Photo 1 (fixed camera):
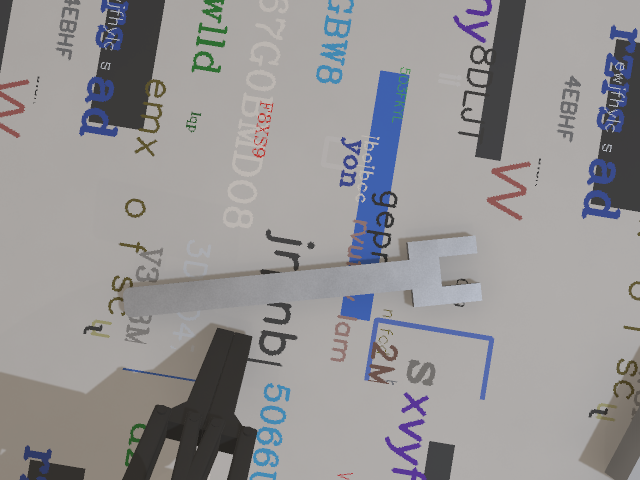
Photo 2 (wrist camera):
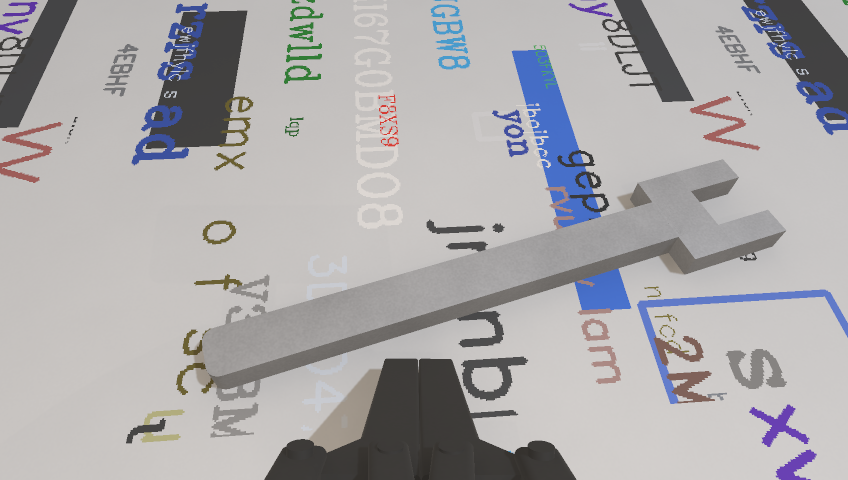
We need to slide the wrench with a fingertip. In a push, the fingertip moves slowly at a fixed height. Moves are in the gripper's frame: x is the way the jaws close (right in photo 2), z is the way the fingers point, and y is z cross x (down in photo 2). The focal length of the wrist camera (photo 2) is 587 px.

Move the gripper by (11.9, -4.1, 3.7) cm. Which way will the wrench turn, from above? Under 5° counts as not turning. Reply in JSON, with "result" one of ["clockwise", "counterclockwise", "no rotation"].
{"result": "counterclockwise"}

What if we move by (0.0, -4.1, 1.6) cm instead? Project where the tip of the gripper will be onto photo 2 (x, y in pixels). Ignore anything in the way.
(419, 225)

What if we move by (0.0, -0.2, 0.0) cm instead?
(417, 374)
